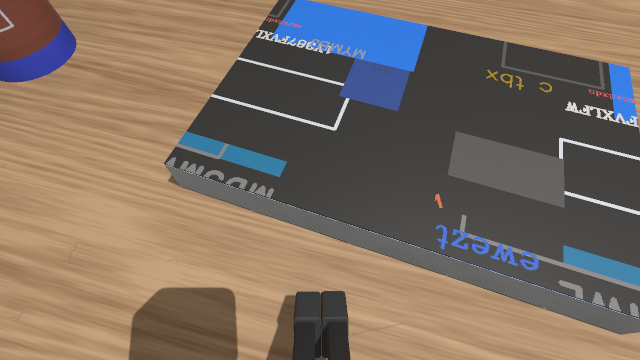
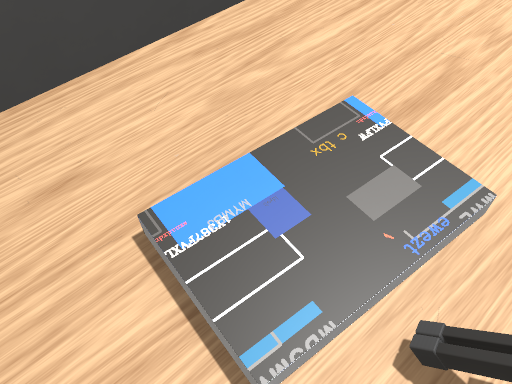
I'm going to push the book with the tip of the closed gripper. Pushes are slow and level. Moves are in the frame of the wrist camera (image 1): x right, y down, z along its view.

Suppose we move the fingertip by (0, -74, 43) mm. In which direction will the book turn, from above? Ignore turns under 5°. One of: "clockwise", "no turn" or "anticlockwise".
clockwise
